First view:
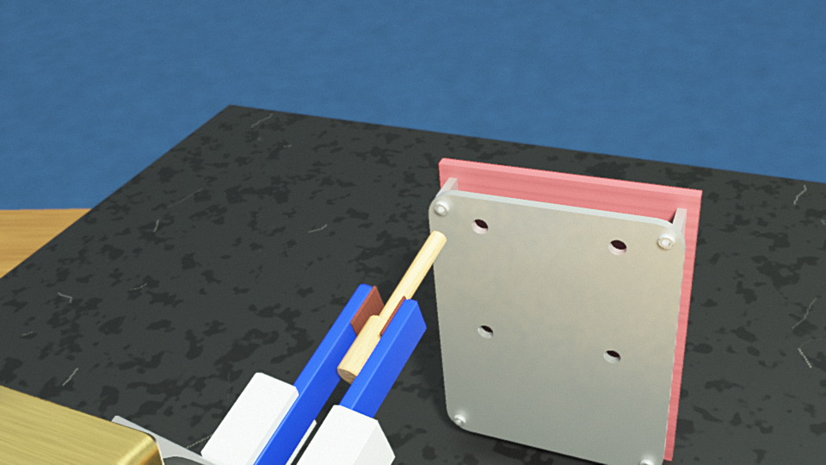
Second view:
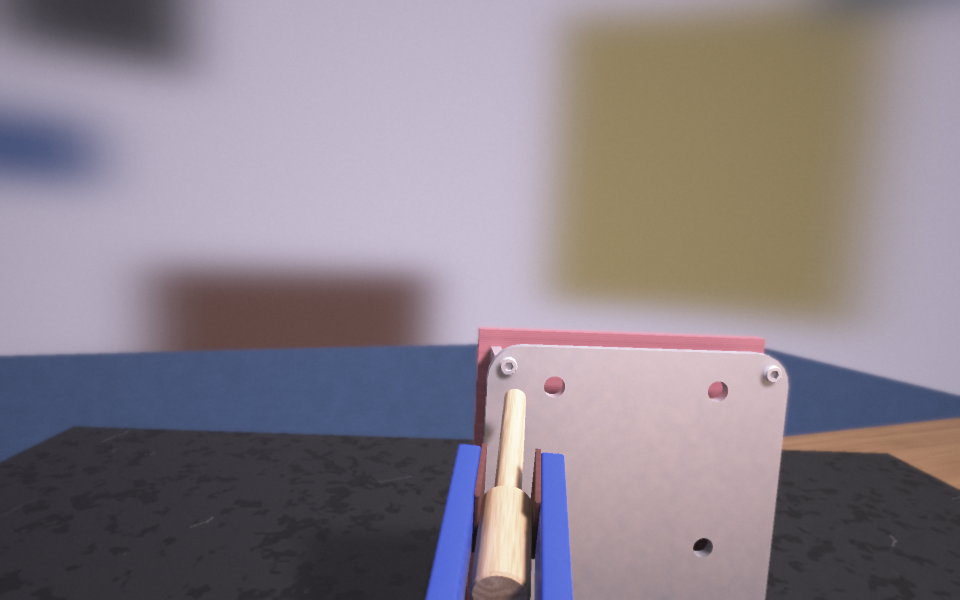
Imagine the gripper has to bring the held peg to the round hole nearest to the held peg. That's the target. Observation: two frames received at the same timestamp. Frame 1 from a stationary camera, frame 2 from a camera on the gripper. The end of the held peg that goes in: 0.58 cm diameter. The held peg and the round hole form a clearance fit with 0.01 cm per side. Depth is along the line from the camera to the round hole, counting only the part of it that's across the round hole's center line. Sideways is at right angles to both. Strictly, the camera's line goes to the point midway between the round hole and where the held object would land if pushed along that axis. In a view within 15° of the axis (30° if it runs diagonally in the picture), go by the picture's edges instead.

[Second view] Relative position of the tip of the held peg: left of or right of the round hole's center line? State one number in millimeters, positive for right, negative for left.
-11

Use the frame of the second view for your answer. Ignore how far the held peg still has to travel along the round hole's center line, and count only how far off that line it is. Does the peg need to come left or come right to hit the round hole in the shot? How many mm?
Right, 11 mm

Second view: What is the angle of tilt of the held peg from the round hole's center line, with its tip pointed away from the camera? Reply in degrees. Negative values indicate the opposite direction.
-10

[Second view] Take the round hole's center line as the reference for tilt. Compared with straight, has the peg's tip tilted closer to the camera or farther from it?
Closer to the camera.

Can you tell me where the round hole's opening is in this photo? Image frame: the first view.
[479, 226]

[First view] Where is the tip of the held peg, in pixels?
[438, 237]

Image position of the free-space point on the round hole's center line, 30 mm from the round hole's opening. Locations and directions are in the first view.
[448, 277]

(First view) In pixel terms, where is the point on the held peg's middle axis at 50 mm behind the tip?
[365, 353]

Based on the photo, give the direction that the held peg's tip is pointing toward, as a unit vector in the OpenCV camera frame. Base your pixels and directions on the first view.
[0.47, -0.73, 0.49]

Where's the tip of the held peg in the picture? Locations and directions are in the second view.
[515, 398]

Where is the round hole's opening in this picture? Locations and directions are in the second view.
[554, 386]

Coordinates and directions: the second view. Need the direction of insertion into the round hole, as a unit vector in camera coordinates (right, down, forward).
[-0.06, -0.11, 0.99]

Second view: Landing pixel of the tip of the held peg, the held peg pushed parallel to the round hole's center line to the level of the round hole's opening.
[511, 390]

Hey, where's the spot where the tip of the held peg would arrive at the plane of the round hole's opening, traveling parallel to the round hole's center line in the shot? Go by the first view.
[447, 224]
